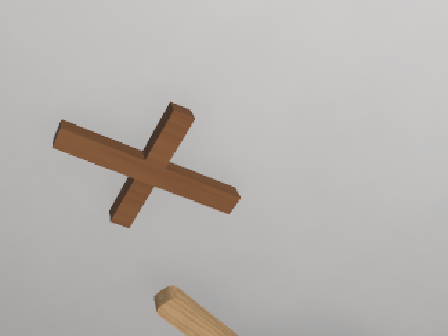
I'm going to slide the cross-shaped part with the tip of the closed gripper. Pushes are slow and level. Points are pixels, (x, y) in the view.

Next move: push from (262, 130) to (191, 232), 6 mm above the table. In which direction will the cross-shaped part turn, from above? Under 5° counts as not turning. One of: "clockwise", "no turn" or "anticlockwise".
clockwise
